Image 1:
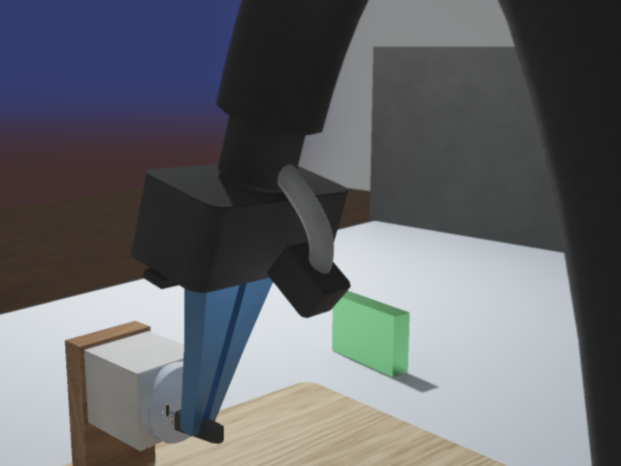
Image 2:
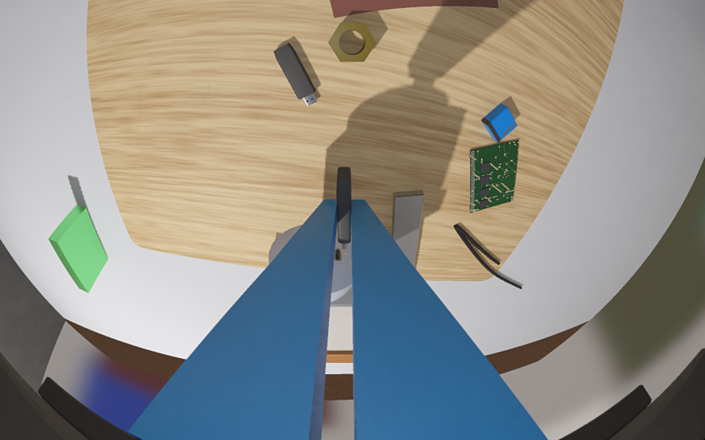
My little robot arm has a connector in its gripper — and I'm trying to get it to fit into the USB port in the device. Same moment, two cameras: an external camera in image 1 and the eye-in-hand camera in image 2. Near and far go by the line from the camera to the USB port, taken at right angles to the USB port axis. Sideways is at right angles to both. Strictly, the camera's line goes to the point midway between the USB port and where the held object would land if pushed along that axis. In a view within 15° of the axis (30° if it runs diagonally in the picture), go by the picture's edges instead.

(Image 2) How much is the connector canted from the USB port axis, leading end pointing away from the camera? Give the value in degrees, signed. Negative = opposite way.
2
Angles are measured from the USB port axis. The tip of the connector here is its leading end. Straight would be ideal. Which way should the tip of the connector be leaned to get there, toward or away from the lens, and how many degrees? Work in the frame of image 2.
Toward the lens, 2°
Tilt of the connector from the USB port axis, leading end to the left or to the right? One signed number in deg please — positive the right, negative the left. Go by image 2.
6
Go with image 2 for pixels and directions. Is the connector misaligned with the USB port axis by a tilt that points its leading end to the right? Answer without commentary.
yes
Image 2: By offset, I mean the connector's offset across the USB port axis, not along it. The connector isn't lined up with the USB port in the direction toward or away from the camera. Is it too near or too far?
Too far
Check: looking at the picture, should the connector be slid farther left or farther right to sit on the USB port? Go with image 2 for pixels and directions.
Farther left
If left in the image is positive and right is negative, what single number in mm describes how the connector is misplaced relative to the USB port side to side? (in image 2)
-3.1 mm
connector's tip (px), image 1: (170, 417)
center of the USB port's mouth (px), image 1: (167, 410)
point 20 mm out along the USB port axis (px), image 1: (186, 419)
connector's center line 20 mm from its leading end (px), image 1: (191, 424)
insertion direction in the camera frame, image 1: [-0.73, -0.15, 0.66]
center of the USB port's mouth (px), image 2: (337, 254)
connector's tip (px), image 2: (344, 244)
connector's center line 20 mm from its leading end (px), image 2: (344, 217)
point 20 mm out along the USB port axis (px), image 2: (340, 228)
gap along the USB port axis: 7.1 mm
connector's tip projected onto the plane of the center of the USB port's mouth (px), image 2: (343, 253)
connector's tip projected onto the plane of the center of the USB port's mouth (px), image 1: (163, 414)
